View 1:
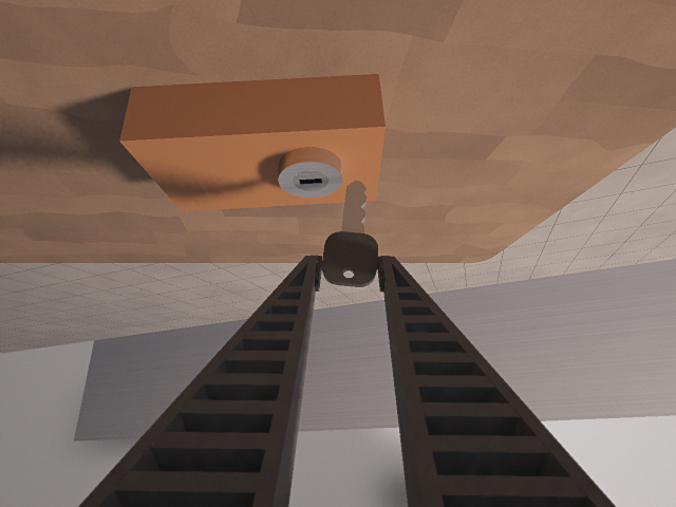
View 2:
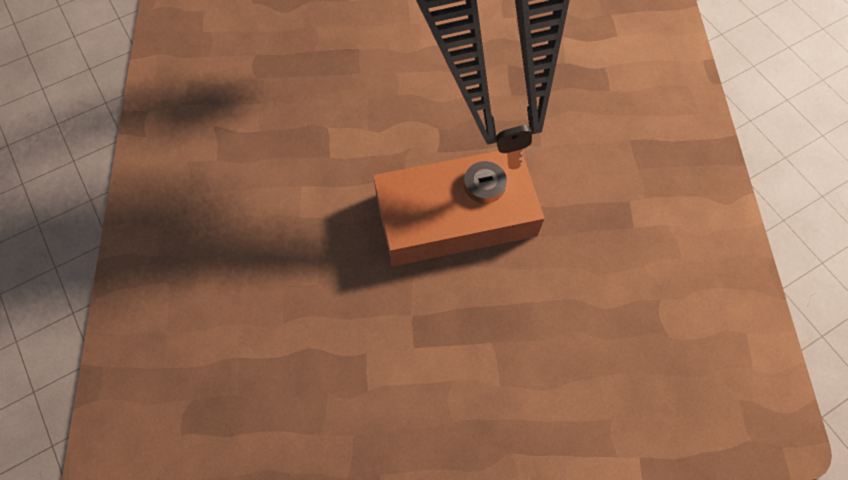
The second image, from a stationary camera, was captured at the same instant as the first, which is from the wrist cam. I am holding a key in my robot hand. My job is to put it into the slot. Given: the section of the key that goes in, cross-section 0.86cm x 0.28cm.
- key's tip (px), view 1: x=357, y=182
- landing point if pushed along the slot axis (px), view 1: x=357, y=175
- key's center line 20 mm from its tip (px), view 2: x=514, y=150
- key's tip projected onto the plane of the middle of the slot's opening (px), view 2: x=514, y=170
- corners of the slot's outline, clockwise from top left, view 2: x=477, y=178, x=492, y=175, x=493, y=180, x=479, y=183
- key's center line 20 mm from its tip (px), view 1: x=353, y=227
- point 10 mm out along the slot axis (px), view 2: x=487, y=171
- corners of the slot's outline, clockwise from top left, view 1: x=298, y=179, x=321, y=178, x=322, y=182, x=299, y=184
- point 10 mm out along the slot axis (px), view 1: x=311, y=202
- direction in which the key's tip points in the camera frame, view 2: [0.15, 0.38, 0.92]
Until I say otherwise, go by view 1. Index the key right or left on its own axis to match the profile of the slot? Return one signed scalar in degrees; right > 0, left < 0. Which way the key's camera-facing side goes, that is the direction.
-1
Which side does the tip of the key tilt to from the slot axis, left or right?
right
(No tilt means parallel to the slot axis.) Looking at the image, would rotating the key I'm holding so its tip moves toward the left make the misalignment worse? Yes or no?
No
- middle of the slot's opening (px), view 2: x=485, y=179
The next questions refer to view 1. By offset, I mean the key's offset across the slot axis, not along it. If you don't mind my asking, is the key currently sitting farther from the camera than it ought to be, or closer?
closer
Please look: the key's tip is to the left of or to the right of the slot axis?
right
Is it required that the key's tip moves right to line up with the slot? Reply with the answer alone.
no
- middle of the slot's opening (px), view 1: x=310, y=181
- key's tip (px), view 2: x=515, y=167
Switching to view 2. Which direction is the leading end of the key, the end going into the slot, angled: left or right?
right
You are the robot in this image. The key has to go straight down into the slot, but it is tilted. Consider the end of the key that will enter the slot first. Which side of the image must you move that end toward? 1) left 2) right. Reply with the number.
1
